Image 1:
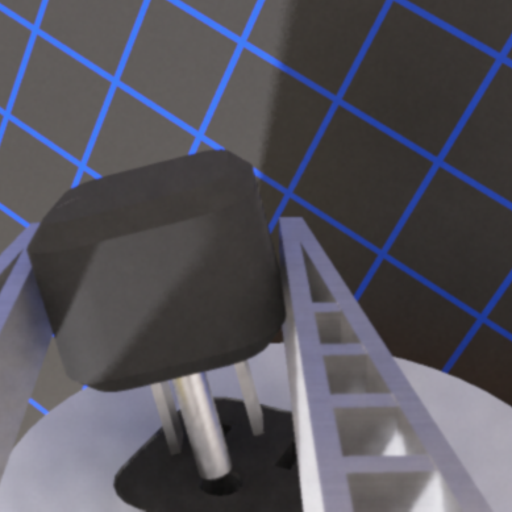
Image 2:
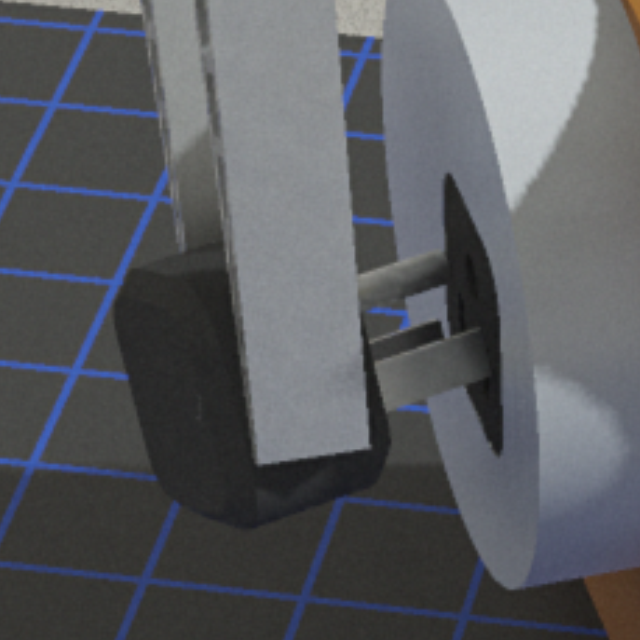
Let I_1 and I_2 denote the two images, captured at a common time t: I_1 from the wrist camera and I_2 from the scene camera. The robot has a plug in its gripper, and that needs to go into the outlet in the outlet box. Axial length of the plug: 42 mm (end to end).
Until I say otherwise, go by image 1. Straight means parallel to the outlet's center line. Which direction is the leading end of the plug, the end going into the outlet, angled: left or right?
right

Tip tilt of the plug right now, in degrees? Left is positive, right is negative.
-14°

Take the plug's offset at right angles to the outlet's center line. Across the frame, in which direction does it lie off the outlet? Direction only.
left

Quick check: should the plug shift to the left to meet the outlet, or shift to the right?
It should shift to the right.

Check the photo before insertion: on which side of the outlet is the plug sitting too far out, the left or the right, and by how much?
The left, 3.0 mm

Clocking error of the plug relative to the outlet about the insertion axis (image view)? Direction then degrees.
CCW 26 deg

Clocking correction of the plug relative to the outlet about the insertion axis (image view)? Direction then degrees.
CW 26 deg

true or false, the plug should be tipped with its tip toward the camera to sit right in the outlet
false

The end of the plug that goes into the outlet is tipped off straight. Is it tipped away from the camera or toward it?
toward

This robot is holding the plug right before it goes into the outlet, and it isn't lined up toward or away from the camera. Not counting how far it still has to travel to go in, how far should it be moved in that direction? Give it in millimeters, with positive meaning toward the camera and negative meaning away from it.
-1.8 mm

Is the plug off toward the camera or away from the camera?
toward the camera
